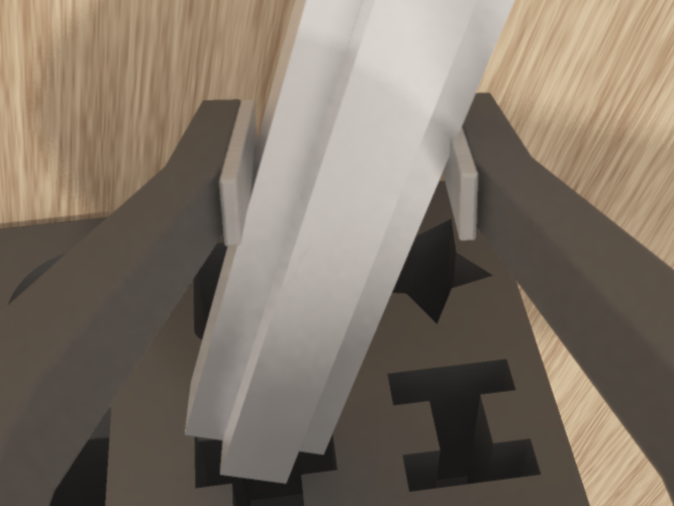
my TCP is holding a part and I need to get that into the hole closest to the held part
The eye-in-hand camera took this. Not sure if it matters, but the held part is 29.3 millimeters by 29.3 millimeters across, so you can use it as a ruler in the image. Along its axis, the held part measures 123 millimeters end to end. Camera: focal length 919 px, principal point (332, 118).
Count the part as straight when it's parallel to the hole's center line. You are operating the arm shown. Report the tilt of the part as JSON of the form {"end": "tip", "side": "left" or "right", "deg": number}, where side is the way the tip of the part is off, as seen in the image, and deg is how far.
{"end": "tip", "side": "left", "deg": 18}
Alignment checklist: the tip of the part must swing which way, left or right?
right
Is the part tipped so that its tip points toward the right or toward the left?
Its tip points toward the left.
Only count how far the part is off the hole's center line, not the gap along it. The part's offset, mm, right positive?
-1 mm
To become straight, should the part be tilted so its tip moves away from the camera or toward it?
It should be tilted so its tip moves away from the camera.
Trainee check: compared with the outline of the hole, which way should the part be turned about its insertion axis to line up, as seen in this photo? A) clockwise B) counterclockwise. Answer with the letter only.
B
